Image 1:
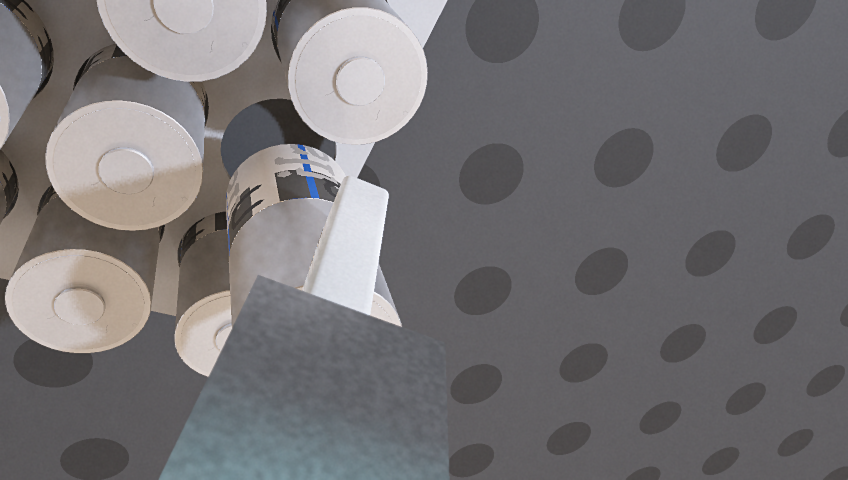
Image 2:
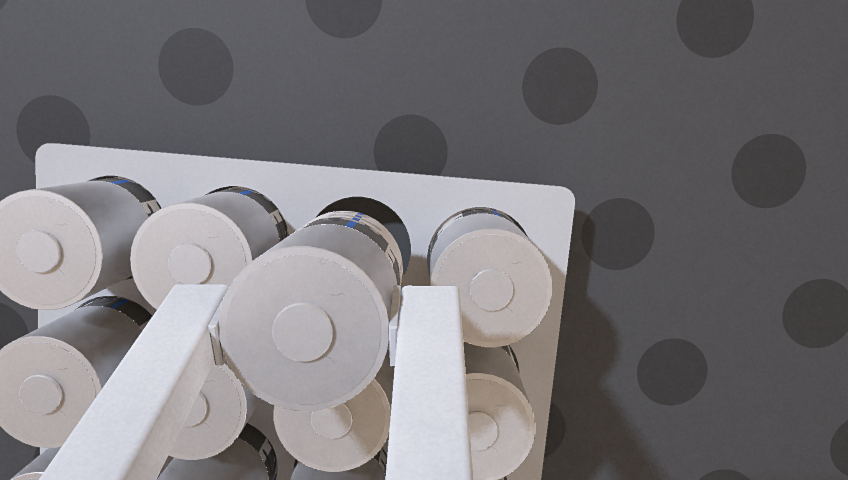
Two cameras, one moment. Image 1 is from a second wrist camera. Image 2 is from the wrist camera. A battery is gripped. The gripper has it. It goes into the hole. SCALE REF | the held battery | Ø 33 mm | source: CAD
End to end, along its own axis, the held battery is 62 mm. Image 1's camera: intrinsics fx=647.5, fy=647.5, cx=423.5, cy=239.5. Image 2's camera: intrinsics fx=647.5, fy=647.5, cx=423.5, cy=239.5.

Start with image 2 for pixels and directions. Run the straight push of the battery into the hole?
Yes. It's lined up and straight, so push it straight in.
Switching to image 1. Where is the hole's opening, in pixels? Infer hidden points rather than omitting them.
(279, 152)
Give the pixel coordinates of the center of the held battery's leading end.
(289, 199)
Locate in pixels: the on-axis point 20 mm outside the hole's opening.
(285, 183)
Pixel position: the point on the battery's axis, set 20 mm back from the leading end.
(297, 239)
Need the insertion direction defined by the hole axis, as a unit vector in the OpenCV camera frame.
[-0.26, -0.53, 0.80]
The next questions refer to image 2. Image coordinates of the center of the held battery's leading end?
(345, 268)
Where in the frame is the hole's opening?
(358, 249)
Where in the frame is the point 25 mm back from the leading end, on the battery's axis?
(331, 288)
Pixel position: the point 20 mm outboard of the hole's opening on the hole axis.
(350, 261)
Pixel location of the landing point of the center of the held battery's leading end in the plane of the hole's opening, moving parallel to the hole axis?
(357, 249)
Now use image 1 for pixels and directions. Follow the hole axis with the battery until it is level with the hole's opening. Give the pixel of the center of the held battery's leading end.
(280, 152)
